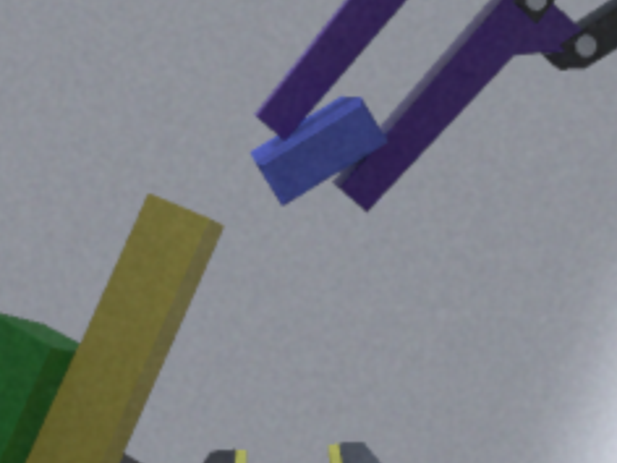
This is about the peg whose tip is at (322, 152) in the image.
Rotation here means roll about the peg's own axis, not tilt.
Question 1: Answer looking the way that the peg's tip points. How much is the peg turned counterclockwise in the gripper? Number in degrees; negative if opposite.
+17.7

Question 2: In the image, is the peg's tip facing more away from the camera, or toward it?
toward

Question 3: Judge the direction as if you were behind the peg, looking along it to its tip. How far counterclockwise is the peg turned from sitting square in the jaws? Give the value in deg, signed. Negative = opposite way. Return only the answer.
+17.7
